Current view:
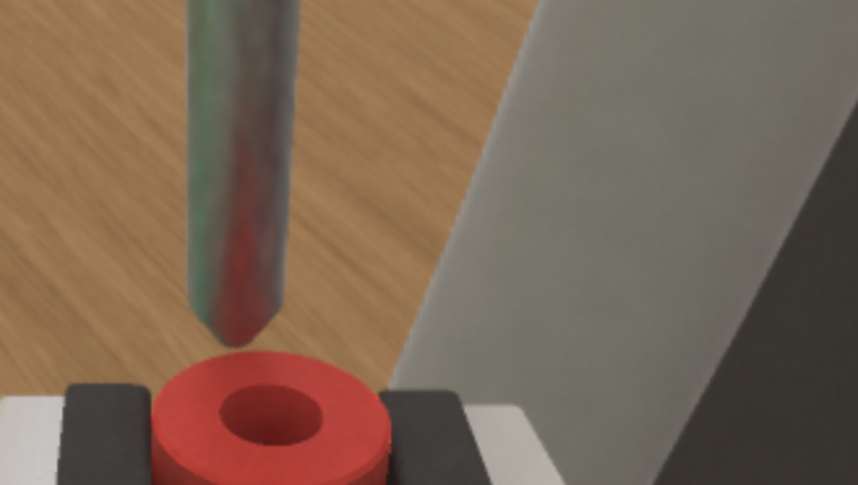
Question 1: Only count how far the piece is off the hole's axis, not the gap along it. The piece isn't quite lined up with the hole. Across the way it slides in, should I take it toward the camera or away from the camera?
toward

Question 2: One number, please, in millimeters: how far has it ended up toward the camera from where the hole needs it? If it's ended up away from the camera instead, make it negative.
-9.4 mm

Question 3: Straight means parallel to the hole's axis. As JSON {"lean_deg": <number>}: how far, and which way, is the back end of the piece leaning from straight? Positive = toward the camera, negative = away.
{"lean_deg": 14}

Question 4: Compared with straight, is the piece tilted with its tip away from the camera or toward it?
It's tilted with its tip away from the camera.

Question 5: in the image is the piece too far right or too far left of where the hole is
too far left

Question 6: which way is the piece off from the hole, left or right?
left

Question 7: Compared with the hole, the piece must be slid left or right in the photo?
Right
